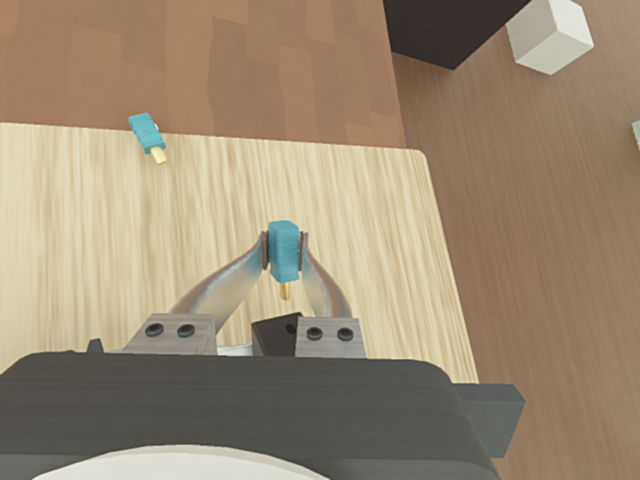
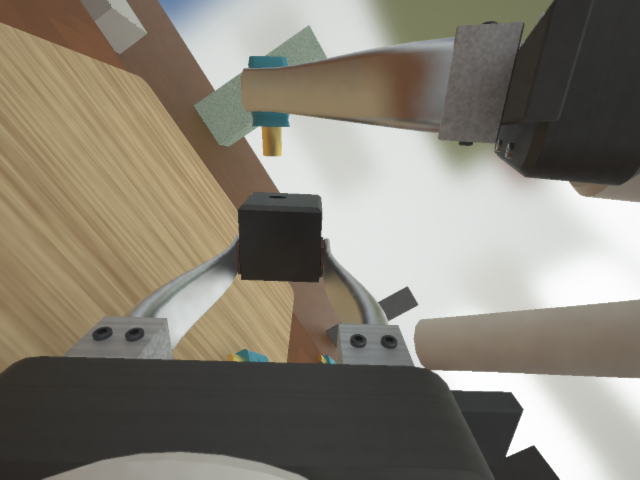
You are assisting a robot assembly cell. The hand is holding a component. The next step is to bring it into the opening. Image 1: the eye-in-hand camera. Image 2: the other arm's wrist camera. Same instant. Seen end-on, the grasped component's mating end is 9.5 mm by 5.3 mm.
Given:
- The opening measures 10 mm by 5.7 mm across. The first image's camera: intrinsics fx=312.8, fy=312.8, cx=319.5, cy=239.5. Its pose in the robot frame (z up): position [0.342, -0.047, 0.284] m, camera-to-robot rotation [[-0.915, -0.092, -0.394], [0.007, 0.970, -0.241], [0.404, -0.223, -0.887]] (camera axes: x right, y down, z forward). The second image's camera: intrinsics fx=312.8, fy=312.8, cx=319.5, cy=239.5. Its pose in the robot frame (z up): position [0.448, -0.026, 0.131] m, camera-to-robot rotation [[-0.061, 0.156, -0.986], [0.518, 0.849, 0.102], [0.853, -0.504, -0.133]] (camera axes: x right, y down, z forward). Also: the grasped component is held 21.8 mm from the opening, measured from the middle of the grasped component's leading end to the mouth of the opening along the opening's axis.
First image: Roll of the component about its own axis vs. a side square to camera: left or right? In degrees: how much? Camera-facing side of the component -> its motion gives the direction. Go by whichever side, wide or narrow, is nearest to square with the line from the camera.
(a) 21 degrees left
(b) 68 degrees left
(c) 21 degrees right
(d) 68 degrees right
c
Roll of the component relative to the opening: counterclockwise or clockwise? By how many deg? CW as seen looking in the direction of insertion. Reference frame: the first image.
counterclockwise, 3 degrees
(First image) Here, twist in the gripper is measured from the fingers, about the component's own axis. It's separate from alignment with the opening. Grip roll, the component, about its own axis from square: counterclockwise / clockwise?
counterclockwise
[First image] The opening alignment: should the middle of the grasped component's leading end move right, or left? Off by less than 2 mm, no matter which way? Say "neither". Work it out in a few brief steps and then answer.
Tip at (284, 296), opening at (290, 328)
Gap along the axis ≈ 21.8 mm
Pushed straight in, it lands at (284, 328)
Its miss has a component of 6.0 px left
Scale that way ≈ 1.69 px/mm
Offset = 6.0 / 1.69 = 3.6 mm
So: right
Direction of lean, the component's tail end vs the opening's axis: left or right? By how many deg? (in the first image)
left, 1 degree
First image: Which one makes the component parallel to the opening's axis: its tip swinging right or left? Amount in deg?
left, 1 degree
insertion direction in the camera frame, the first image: [-0.04, 0.92, 0.38]
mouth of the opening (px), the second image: (277, 197)
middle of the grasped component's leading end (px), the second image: (272, 155)
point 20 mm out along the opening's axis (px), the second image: (277, 159)
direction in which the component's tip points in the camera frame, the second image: [-0.01, 0.94, 0.35]
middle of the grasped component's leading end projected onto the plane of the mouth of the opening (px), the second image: (272, 198)
